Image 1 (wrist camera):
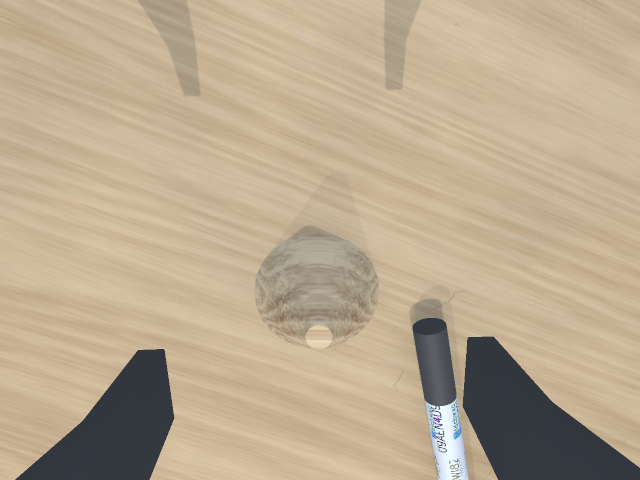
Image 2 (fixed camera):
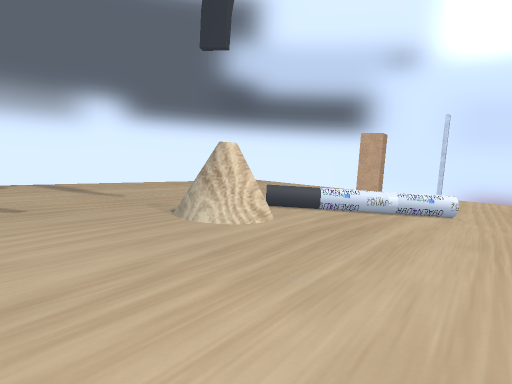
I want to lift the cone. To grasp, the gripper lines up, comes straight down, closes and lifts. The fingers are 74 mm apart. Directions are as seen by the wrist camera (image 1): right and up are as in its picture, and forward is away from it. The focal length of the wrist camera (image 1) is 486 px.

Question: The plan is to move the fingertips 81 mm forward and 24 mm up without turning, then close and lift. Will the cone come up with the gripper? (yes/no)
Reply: no

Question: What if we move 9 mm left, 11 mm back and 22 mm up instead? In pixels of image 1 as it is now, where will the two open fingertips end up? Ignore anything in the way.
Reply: [117, 300] and [441, 288]

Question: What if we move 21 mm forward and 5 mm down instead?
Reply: [191, 381] and [443, 371]

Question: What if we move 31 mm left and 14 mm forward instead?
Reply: [74, 370] and [340, 359]

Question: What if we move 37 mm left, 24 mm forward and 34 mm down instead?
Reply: [69, 474] and [316, 464]

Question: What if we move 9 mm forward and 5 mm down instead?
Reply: [180, 392] and [454, 382]

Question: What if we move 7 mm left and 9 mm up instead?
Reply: [140, 350] and [436, 339]

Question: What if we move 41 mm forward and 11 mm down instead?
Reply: [207, 382] and [428, 373]
